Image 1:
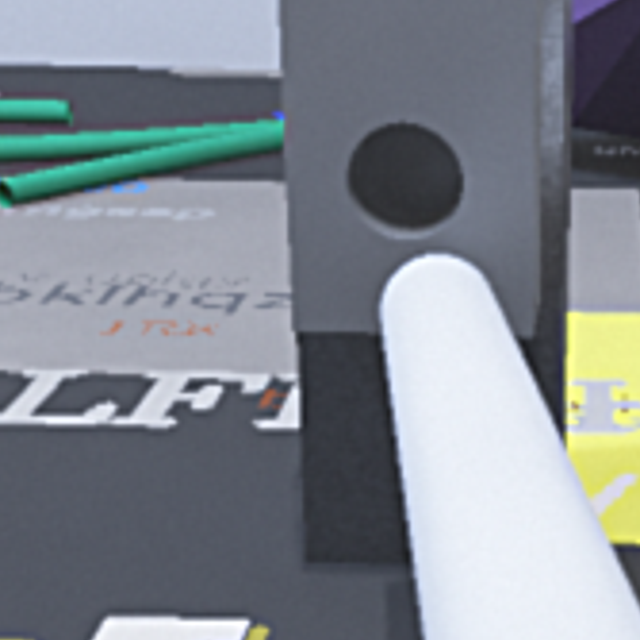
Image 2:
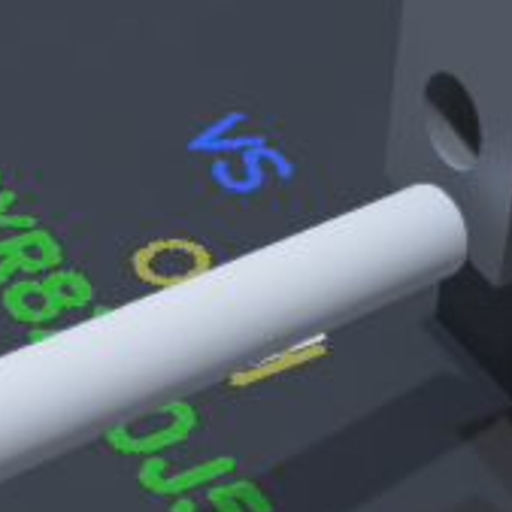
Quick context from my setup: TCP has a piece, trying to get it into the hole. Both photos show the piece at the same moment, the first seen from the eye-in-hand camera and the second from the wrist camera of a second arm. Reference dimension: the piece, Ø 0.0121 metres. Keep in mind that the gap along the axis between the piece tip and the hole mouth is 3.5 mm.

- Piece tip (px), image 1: (438, 312)
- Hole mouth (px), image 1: (405, 181)
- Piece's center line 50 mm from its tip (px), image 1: (473, 432)
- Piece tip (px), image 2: (433, 230)
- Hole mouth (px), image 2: (451, 121)
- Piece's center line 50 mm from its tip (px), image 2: (114, 370)
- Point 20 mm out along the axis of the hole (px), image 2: (313, 165)
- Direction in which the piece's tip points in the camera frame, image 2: [0.73, -0.40, 0.55]
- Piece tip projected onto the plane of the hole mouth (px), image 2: (455, 222)
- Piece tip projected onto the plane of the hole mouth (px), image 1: (441, 304)
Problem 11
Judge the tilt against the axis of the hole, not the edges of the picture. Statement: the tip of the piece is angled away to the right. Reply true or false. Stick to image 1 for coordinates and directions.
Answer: false
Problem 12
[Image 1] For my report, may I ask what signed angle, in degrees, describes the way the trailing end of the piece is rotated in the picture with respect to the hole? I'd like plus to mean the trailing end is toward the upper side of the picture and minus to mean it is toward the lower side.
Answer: +4°
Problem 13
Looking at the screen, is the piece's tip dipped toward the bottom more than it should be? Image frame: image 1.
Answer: Yes
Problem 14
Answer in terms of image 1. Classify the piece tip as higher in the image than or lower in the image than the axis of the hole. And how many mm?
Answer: Lower, 13 mm
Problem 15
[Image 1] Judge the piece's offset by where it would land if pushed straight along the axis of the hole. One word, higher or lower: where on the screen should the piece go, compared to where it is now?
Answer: higher
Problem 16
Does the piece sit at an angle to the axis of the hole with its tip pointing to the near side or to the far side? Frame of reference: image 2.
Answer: Far side
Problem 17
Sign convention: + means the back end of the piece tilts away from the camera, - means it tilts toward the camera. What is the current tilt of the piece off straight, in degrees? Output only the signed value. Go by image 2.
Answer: -10
